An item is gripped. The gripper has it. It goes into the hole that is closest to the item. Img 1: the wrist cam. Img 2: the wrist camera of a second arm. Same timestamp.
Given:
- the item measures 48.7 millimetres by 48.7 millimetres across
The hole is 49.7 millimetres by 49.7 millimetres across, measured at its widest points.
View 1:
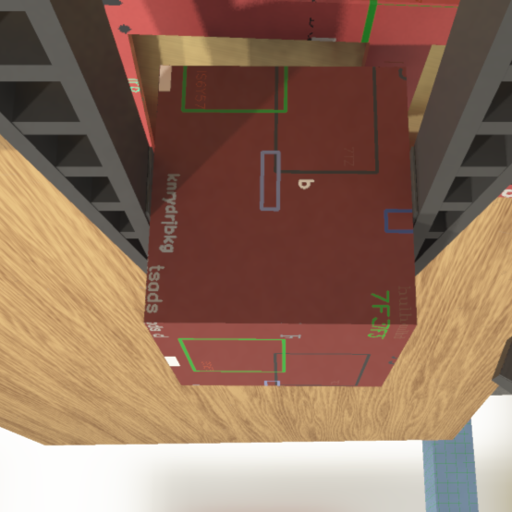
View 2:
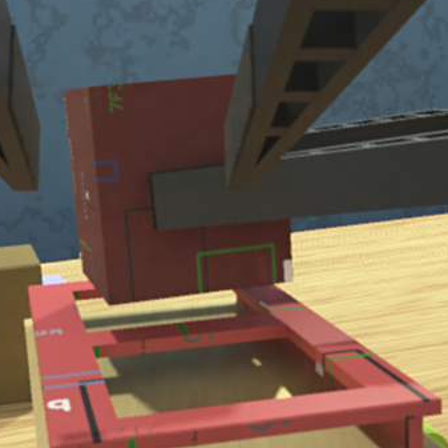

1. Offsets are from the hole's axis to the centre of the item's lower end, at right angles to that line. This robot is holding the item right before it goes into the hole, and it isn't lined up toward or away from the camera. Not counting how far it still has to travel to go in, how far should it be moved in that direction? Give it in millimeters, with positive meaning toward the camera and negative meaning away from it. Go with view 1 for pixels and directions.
-3.5 mm
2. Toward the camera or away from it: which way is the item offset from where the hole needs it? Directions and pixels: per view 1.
Toward
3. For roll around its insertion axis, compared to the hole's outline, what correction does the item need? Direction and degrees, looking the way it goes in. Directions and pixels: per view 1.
Clockwise 3°
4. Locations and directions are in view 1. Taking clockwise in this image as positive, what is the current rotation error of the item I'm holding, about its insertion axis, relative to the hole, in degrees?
-3°
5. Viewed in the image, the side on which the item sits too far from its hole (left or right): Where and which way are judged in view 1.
Right
